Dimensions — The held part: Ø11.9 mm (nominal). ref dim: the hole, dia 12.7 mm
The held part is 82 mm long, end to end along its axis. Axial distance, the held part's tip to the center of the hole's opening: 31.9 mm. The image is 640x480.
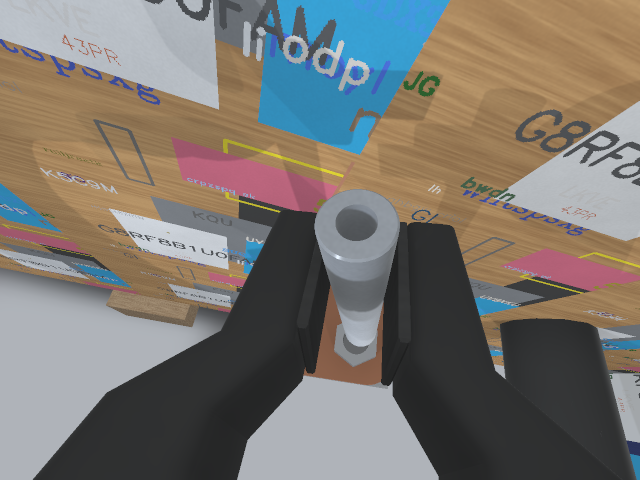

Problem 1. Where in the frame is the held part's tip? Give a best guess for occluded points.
(360, 330)

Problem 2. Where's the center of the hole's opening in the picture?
(356, 340)

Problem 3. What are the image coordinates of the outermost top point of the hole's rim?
(355, 326)

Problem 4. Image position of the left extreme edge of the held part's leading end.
(345, 330)

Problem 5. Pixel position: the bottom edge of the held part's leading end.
(361, 346)

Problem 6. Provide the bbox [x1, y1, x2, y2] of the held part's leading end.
[345, 314, 376, 346]

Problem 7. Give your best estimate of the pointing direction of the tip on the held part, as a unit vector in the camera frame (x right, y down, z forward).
[0.11, 0.46, 0.88]

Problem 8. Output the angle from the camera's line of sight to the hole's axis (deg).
7.9°

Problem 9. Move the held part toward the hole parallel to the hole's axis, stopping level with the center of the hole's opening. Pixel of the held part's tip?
(357, 341)

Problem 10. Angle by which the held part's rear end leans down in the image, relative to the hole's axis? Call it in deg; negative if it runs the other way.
-0.8
